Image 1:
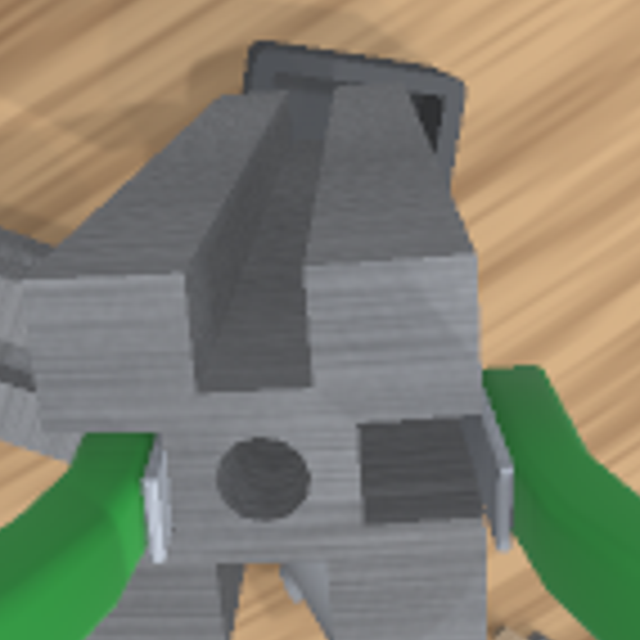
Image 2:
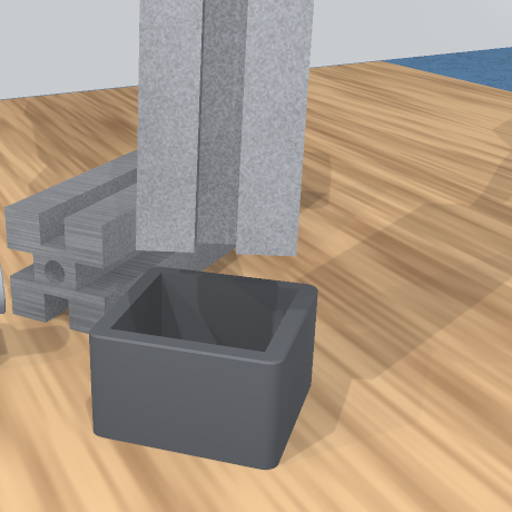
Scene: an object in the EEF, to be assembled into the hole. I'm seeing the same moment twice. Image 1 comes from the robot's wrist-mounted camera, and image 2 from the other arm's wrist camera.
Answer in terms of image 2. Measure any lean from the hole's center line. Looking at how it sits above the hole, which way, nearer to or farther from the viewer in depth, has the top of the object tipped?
Away from the viewer

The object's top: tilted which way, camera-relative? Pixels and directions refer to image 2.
Away from the camera.

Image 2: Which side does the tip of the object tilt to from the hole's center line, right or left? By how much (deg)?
Left, 1°

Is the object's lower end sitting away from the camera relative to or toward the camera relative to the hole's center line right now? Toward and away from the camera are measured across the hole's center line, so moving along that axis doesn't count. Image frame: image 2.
Away

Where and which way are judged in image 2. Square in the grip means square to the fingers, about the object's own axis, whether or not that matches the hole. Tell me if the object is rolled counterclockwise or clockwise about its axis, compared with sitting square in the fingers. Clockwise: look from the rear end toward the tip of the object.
Counterclockwise

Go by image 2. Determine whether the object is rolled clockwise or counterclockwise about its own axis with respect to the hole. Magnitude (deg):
Counterclockwise, 14°

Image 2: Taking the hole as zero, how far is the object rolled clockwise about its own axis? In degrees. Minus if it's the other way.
-14

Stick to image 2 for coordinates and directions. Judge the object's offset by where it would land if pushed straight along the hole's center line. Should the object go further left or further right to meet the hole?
left

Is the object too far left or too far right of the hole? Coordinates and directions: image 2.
right
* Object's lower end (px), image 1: [318, 179]
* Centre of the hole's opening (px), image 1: [346, 169]
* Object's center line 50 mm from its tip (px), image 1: [304, 254]
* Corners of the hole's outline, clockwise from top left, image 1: [274, 71], [445, 97], [415, 263], [247, 241]
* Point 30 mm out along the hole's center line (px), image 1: [372, 205]
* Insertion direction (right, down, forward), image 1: [-0.07, -0.11, 0.99]
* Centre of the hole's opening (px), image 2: [207, 308]
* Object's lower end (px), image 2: [217, 236]
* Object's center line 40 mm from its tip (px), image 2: [226, 32]
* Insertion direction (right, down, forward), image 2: [0.05, 0.91, 0.42]
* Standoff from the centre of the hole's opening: 13.3 mm
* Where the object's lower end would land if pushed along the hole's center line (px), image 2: [216, 296]
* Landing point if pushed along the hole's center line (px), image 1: [310, 165]
